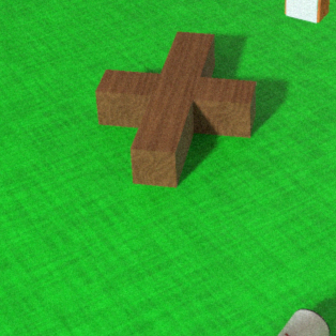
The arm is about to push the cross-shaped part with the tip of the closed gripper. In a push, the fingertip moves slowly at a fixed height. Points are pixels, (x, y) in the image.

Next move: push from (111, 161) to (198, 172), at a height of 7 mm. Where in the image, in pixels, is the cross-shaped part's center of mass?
(176, 103)

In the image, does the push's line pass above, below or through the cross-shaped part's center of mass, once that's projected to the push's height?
Below it

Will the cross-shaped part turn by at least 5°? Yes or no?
Yes
